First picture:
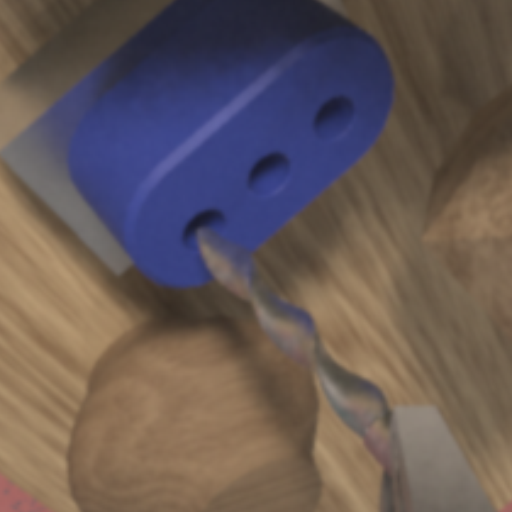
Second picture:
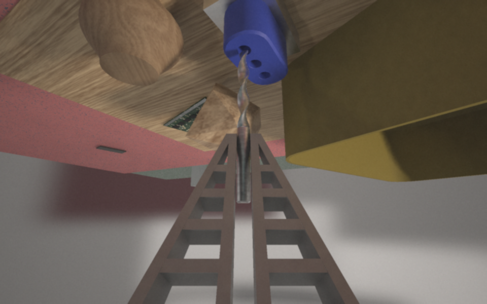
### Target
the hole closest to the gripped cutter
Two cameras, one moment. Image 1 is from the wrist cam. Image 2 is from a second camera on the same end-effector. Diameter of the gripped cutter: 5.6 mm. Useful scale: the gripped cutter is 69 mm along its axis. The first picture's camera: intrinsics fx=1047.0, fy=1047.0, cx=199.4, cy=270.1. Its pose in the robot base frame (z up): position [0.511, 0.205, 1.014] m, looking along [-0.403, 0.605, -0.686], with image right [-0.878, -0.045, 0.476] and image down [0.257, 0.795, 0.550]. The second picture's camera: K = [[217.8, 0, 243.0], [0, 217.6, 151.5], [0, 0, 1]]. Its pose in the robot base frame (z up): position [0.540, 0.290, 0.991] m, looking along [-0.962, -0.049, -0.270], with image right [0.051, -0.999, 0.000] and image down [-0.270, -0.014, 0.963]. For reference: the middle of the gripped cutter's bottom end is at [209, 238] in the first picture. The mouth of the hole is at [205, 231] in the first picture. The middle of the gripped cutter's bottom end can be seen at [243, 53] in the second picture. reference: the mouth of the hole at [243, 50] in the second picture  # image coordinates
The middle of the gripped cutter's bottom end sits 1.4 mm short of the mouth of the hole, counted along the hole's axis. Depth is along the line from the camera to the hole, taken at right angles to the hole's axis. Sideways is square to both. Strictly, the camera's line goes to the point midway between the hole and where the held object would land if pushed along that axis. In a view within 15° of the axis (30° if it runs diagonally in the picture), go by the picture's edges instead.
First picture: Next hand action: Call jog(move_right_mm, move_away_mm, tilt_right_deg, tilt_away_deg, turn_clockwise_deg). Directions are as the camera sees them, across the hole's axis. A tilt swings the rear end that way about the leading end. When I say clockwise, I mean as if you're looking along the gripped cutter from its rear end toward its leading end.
jog(0.2, -0.1, 0, 0, 0)
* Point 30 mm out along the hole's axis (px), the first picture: [332, 370]
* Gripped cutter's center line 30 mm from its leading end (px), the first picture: [338, 379]
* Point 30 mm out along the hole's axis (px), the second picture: [244, 107]
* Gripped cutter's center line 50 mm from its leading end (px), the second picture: [243, 154]
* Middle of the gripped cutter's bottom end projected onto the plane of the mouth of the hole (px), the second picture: [243, 50]
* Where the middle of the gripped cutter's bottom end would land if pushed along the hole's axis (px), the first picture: [204, 232]

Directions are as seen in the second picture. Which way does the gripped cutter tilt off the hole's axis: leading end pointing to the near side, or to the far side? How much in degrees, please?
0°
